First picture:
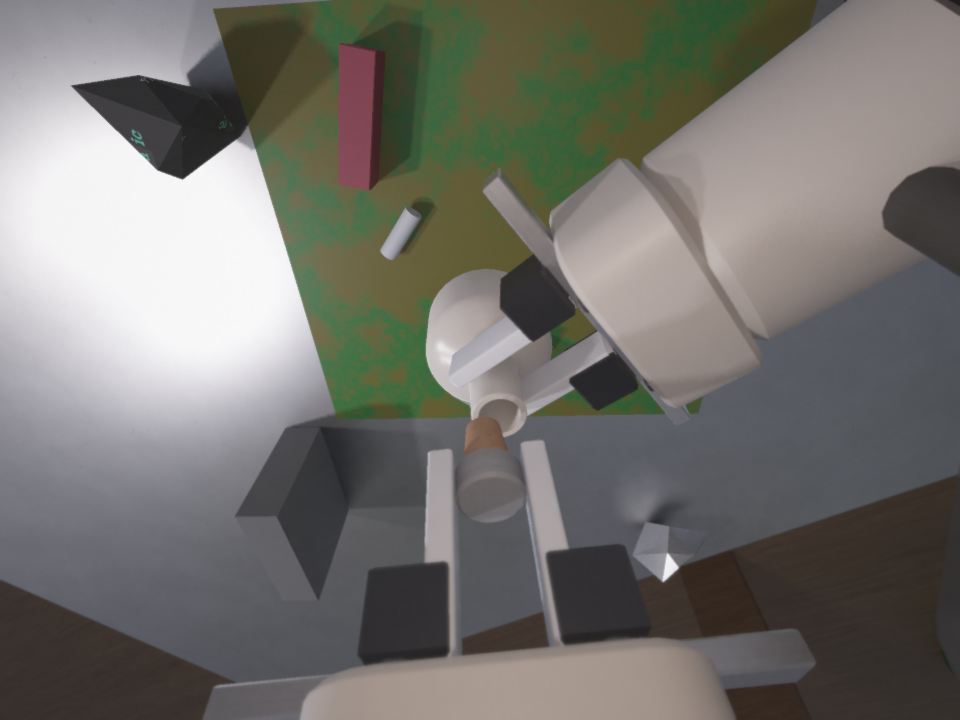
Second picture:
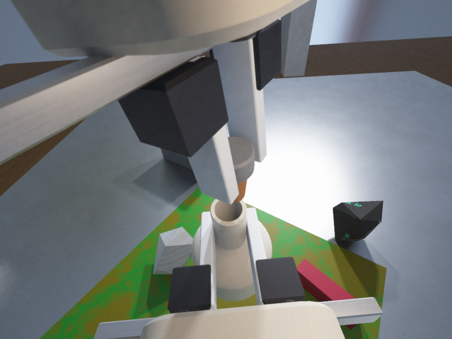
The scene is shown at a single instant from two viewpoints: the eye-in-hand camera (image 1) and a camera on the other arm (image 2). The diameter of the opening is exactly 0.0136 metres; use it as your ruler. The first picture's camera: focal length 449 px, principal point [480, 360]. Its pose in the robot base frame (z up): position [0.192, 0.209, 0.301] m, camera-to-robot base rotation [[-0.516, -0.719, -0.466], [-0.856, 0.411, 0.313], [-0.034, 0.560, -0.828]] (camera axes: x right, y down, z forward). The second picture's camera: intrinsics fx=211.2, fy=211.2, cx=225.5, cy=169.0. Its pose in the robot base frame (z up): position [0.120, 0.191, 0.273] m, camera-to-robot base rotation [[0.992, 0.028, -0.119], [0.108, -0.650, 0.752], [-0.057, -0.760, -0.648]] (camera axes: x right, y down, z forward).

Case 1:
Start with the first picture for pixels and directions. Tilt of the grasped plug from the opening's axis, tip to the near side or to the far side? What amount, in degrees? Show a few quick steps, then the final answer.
If it were straight, the grasped plug would be seen about 39° from end-on
It's seen about 40° from end-on
Its back end leans 40 - 39 = 1° to the far side, so its tip points to the near side
=> near side, 1°

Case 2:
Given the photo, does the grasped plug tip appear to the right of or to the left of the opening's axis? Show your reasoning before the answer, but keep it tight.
Tip at [483, 430], opening at [499, 416]
Gap along the axis ≈ 6.1 mm
Pushed straight in, it lands at [482, 418]
Its miss has a component of 17.5 px left
Scale that way ≈ 3.15 px/mm
Offset = 17.5 / 3.15 = 5.6 mm
=> left

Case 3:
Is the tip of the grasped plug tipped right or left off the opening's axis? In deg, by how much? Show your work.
Tip at [483, 430]
20 mm back along its center line: [489, 478]
If it were straight, that would be at [488, 478]
The difference has a component of 1.0 px right
At about 3.75 px/mm, that's 1.0 / 3.75 = 0.3 mm
Its back end leans asin(0.3 / 20) = 1° that way, so its tip points left
=> left, 1°
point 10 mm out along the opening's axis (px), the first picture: [502, 436]
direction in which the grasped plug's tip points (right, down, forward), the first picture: [-0.07, -0.50, 0.86]
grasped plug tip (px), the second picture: [234, 193]
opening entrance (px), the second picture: [228, 208]
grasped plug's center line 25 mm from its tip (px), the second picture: [231, 155]
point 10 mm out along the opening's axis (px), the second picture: [227, 196]
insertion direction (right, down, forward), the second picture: [0.05, 0.68, 0.73]
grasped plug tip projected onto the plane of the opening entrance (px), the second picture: [234, 200]

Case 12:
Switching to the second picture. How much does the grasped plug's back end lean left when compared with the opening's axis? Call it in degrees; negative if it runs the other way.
1
